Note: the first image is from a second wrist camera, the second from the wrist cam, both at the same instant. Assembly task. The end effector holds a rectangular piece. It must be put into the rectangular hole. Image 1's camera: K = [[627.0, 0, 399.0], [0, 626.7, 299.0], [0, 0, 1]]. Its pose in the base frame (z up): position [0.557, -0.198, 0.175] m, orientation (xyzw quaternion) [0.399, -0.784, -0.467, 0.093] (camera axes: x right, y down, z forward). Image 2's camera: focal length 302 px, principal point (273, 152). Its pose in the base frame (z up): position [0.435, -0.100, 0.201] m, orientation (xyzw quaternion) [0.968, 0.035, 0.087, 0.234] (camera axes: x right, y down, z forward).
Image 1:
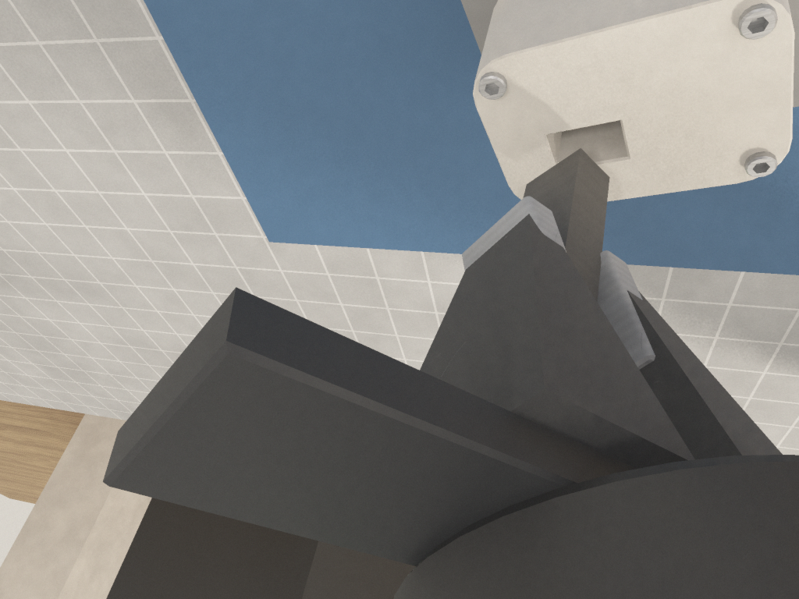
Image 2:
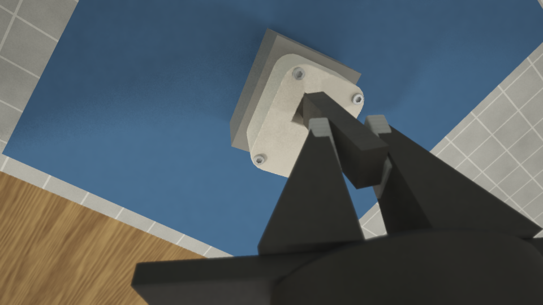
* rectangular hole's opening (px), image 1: (586, 146)
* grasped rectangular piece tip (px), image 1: (566, 180)
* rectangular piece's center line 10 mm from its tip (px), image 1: (561, 211)
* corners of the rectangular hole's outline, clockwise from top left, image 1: (545, 136), (620, 121), (628, 157), (557, 169)
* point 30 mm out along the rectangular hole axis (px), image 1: (576, 253)
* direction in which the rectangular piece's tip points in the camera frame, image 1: [0.27, -0.73, 0.63]
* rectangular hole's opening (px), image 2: (307, 110)
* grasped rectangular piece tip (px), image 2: (312, 108)
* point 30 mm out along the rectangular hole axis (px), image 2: (326, 136)
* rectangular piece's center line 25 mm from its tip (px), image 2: (336, 131)
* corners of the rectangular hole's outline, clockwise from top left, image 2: (305, 92), (323, 100), (309, 127), (291, 121)
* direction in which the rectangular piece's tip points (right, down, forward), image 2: [-0.26, -0.49, 0.83]
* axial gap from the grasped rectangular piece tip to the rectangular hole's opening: 8.1 mm
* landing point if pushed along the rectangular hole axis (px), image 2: (308, 102)
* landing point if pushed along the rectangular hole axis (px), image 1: (569, 154)

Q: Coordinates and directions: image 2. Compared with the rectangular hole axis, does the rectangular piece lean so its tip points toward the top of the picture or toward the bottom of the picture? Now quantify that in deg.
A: 2.9° up

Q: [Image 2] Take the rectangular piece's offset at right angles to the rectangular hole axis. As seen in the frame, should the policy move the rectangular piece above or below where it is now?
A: Below

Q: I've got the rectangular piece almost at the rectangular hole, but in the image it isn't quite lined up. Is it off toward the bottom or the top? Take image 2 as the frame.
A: top

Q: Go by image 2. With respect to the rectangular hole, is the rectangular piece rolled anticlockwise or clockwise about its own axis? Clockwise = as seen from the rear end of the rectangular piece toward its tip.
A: anticlockwise

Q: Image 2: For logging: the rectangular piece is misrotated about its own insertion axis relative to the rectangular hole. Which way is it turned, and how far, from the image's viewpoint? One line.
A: counterclockwise 27.1 degrees

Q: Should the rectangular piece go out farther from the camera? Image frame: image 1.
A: No

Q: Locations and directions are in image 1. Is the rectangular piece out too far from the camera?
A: Yes
